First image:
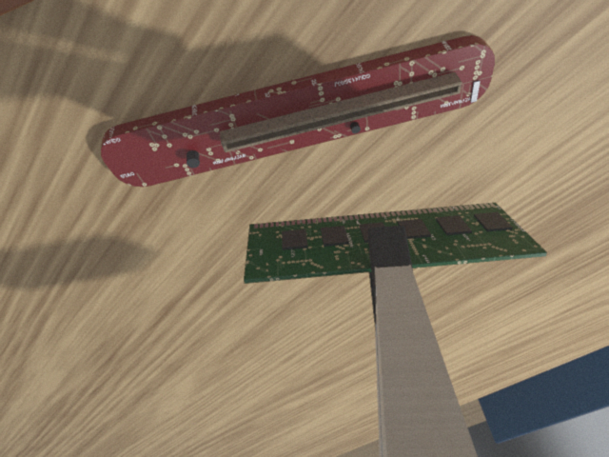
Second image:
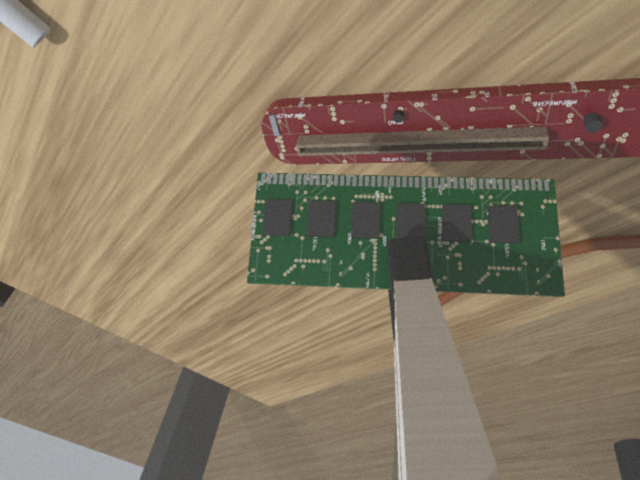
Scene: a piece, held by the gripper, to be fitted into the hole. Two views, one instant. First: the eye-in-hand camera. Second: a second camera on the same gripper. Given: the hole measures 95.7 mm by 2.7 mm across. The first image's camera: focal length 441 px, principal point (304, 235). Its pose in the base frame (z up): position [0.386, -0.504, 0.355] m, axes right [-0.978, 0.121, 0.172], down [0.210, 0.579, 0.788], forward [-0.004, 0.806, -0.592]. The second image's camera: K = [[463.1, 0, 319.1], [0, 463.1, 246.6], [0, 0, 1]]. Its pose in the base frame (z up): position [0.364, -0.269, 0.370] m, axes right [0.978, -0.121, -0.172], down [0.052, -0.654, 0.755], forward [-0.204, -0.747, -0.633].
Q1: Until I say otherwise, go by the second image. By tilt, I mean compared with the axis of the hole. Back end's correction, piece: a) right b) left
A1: b

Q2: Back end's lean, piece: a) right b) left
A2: a

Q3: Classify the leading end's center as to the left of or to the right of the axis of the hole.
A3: left

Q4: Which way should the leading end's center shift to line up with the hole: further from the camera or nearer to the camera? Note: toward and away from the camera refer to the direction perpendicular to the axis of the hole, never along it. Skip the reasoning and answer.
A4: further

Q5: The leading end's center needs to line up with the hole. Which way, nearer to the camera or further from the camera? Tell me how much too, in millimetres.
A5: 17.1 mm further

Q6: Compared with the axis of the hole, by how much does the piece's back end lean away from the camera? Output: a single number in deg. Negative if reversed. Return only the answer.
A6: +24

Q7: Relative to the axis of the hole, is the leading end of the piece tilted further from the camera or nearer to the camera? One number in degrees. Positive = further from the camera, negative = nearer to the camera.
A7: -24

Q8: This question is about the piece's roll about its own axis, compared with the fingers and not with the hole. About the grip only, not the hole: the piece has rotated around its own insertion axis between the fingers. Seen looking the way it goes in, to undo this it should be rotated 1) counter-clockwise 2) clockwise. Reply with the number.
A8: 1

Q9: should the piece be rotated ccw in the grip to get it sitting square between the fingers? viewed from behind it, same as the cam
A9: yes

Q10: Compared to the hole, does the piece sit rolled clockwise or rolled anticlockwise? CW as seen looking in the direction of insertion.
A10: clockwise
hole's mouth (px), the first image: (341, 118)
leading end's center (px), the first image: (372, 214)
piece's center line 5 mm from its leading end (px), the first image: (375, 220)
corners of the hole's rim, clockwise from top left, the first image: (228, 143), (454, 86), (454, 92), (230, 148)
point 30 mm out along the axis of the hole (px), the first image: (359, 170)
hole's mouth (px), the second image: (414, 147)
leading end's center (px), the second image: (402, 176)
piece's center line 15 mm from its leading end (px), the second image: (401, 220)
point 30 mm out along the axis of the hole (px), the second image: (411, 199)
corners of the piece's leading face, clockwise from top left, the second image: (265, 172), (546, 178), (544, 180), (265, 174)
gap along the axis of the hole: 37.9 mm
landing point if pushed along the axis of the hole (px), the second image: (408, 110)
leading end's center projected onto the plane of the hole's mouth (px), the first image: (349, 148)
